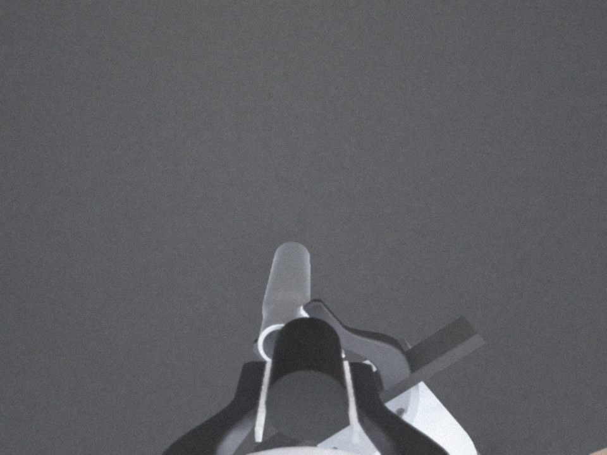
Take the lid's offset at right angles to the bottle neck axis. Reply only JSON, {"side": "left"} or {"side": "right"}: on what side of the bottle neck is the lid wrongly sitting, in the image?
{"side": "right"}
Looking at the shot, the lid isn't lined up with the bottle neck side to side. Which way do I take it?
Left
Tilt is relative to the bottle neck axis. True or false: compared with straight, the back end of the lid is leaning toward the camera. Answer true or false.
true
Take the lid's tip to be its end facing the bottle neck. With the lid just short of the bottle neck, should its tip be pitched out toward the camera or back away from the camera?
Out toward the camera
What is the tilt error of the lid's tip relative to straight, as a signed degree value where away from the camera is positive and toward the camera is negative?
+2°
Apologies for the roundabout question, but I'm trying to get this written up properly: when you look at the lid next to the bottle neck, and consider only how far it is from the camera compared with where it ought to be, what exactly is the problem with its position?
It's too close to the camera
